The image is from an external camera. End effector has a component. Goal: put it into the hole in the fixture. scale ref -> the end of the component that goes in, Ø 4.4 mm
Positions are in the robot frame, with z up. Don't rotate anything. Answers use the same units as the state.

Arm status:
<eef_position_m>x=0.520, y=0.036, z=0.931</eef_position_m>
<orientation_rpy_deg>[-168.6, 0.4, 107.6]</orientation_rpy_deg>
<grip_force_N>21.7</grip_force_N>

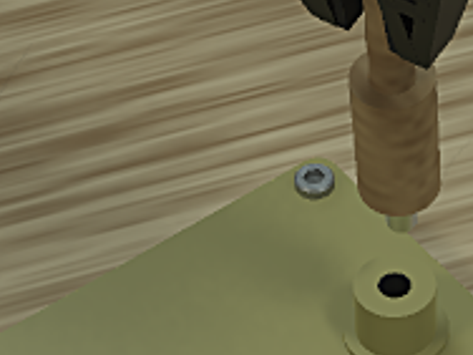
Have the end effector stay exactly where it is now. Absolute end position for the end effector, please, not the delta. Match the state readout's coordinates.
x=0.520, y=0.036, z=0.931

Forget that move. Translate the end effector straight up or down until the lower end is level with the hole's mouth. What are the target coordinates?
x=0.520, y=0.036, z=0.916
